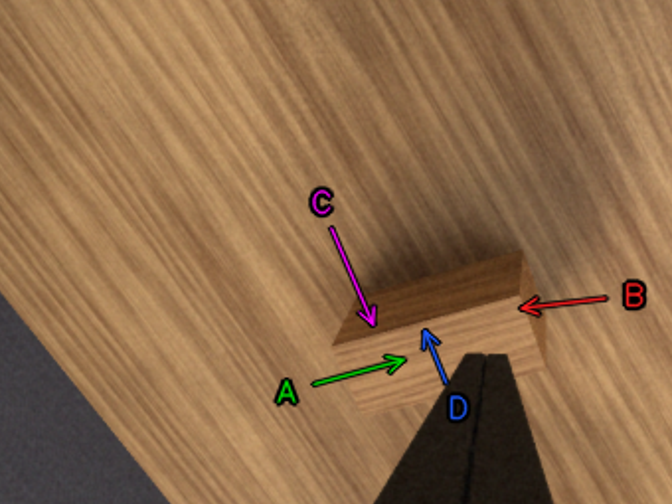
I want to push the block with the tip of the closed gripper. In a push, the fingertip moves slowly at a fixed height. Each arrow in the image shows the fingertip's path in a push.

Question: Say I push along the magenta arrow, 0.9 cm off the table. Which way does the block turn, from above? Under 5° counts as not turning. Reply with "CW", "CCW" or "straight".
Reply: CCW
